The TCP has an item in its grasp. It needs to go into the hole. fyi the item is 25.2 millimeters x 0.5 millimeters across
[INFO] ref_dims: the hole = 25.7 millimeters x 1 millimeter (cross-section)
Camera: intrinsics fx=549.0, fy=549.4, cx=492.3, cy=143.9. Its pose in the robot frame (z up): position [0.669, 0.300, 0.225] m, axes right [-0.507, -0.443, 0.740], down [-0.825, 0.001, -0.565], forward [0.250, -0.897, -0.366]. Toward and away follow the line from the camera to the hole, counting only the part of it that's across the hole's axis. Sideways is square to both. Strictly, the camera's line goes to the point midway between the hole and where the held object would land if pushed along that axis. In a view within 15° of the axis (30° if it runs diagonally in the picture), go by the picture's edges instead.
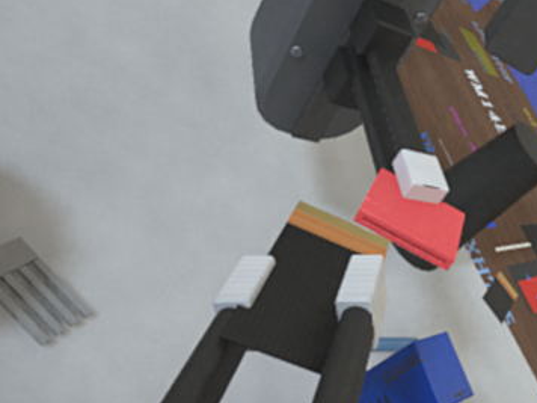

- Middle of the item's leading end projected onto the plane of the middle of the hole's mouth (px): [352, 209]
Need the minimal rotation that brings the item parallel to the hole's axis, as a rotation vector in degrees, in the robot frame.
[-4, -2, -2]
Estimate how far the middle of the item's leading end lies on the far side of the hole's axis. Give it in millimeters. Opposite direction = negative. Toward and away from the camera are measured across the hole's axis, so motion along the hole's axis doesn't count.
-3.0
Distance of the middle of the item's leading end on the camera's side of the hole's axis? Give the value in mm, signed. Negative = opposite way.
3.0
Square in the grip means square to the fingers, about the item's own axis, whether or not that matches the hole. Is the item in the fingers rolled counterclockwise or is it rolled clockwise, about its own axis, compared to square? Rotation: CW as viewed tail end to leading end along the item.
Clockwise
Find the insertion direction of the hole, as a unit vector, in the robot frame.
[0.55, -0.84, -0.04]
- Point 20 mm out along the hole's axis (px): [386, 289]
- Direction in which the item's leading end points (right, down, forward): [-0.02, -0.41, 0.91]
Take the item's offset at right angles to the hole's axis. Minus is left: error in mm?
-16.3 mm
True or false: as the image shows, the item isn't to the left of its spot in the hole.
False
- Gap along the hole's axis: 5.8 mm
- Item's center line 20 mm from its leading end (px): [325, 269]
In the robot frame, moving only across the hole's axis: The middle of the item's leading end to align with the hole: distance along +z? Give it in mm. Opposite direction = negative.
3.6
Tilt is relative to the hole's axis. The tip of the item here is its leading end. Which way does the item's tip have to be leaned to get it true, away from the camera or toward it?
Toward
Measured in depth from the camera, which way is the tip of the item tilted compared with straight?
Away from the camera
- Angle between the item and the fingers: 0.0°
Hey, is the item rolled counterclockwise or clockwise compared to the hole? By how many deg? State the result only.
2.5° counterclockwise
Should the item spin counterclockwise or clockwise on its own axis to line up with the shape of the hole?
Clockwise
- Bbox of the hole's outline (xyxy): [362, 217, 445, 263]
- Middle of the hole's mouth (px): [404, 241]
